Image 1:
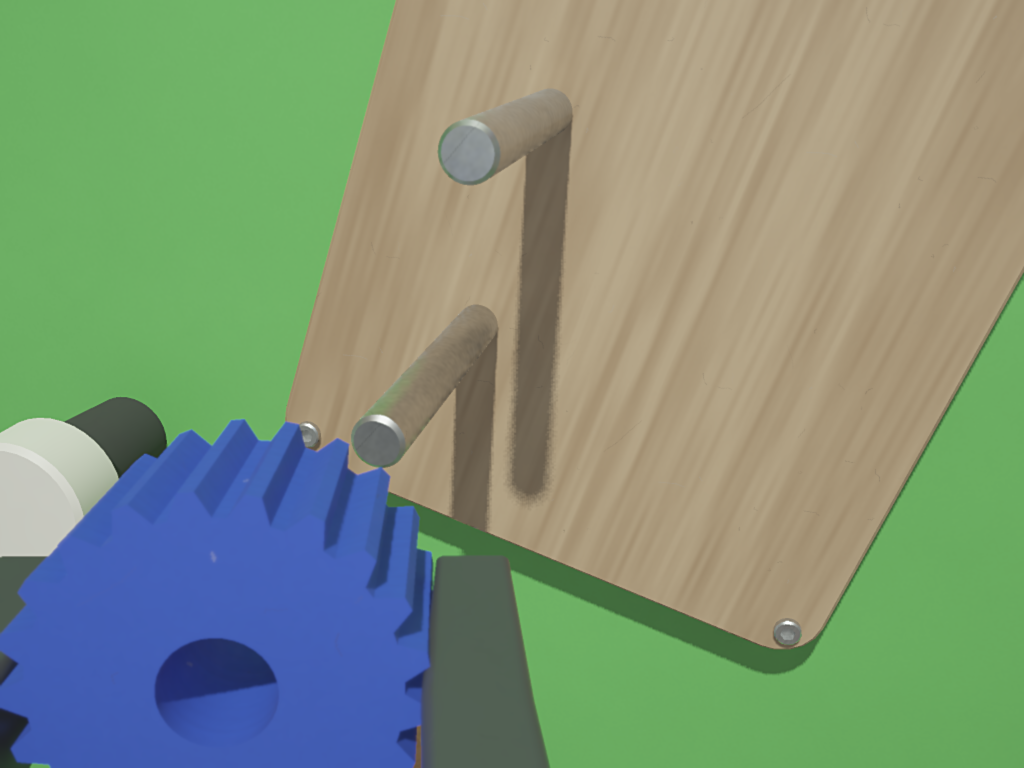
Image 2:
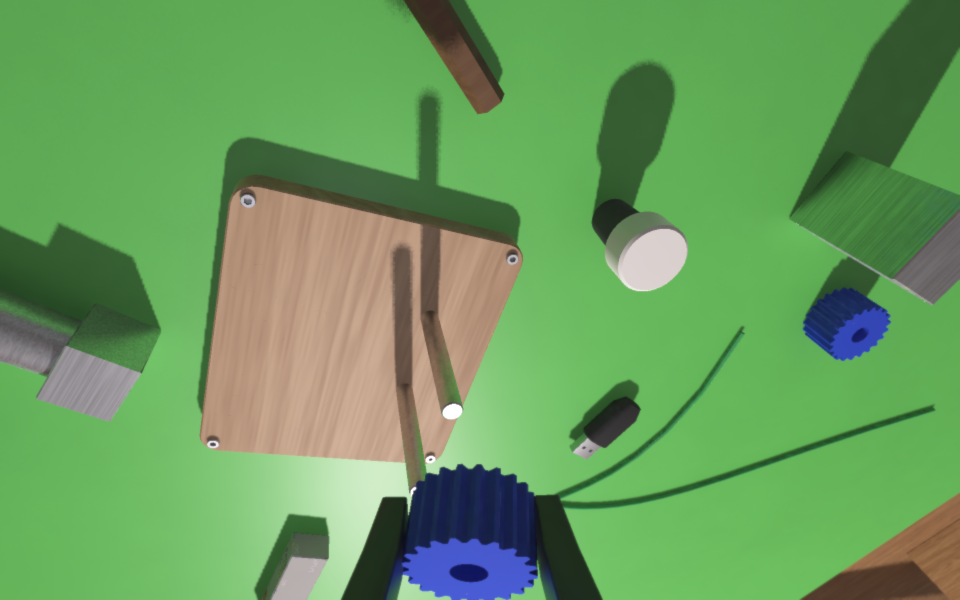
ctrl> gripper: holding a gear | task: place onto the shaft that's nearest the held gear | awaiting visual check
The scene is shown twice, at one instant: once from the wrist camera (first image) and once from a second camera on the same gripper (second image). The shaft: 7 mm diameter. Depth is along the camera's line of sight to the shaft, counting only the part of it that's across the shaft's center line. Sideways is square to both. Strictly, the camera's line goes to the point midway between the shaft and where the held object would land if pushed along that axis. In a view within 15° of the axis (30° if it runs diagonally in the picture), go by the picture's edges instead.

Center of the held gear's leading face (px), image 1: (261, 584)
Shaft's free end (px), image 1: (376, 443)
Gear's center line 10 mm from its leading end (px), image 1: (239, 638)
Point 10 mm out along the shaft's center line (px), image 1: (347, 478)
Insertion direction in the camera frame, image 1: [0.21, -0.33, 0.92]
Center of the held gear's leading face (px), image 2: (473, 500)
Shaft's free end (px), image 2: (452, 411)
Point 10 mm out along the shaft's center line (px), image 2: (458, 435)
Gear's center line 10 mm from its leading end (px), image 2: (471, 537)
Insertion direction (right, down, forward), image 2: [-0.21, -0.53, 0.82]
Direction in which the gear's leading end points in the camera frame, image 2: [0.05, -0.62, 0.78]
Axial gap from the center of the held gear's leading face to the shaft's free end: 32.6 mm
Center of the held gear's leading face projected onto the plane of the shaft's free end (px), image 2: (451, 411)
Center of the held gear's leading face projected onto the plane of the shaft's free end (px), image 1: (378, 446)
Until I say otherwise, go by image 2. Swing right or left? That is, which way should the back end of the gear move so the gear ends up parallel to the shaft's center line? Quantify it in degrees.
16° right
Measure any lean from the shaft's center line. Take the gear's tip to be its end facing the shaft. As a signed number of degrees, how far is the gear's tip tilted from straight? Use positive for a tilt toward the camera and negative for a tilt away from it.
+3°
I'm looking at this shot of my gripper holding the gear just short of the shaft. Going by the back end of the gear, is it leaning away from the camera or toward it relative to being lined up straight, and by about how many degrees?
Away from the camera, 3°
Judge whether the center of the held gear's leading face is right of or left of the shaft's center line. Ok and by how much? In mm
0.1 mm left
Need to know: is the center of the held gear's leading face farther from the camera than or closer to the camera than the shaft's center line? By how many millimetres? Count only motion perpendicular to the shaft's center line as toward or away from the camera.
0.4 mm closer
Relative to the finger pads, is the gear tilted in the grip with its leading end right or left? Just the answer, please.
Right
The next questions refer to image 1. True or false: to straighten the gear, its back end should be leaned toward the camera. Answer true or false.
false
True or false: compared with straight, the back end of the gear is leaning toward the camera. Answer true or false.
true
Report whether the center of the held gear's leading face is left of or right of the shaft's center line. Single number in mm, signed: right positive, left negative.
+0.4
